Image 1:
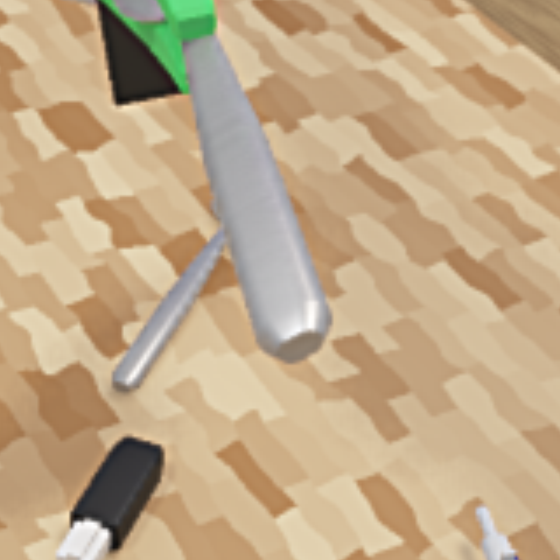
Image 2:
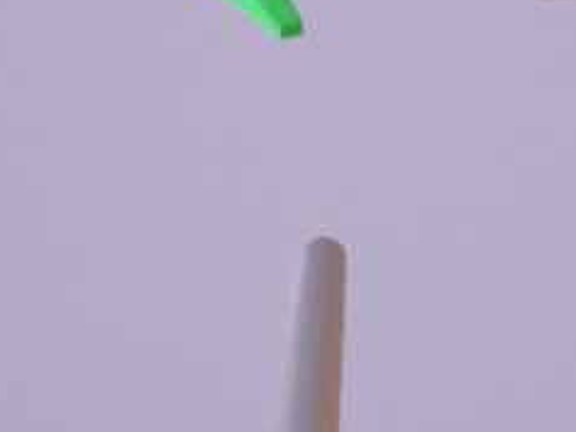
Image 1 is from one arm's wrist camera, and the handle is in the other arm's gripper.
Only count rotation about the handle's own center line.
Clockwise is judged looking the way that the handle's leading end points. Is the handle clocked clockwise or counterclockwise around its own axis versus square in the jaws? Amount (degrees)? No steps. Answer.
Clockwise, 23 degrees
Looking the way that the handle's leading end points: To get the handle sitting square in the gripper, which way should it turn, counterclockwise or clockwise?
Counterclockwise
